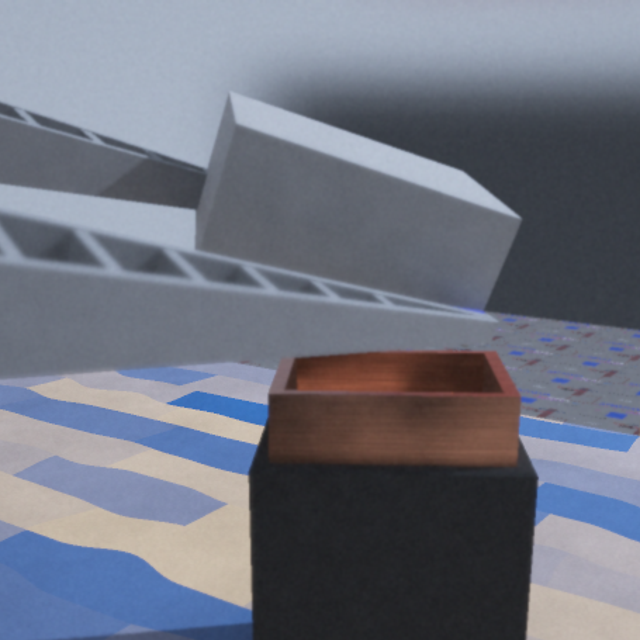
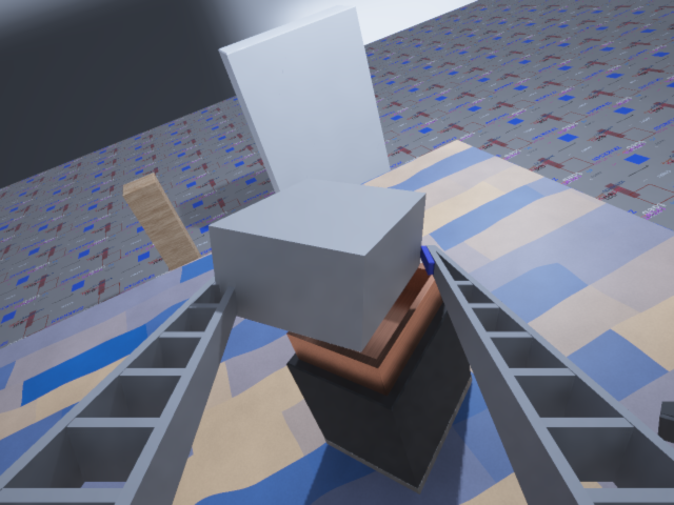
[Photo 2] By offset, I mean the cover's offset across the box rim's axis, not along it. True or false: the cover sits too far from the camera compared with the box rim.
False

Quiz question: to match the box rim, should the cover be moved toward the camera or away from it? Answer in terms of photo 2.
Away from it

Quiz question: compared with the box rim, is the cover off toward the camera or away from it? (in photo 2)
Toward it

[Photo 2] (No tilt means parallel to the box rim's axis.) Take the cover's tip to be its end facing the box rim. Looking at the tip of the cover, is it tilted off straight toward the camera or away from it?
Toward

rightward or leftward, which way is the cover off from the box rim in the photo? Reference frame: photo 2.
leftward

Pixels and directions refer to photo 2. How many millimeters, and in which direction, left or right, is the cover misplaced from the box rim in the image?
10 mm, left

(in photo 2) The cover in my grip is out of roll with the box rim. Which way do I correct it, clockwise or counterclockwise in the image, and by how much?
Clockwise, by 11°.

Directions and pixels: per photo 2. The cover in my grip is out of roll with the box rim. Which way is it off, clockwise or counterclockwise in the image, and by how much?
Counterclockwise, by 11°.

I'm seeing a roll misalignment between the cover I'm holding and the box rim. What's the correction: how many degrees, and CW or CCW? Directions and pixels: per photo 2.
11° CW

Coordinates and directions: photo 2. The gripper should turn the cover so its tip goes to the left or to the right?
So the tip goes to the right.

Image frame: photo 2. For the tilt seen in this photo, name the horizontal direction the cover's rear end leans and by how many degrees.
Right, 17°

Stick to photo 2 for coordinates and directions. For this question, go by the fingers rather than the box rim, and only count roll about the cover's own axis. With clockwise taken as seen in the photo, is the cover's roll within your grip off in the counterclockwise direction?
No

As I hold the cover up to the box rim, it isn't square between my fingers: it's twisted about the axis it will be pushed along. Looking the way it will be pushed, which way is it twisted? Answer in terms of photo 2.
Clockwise
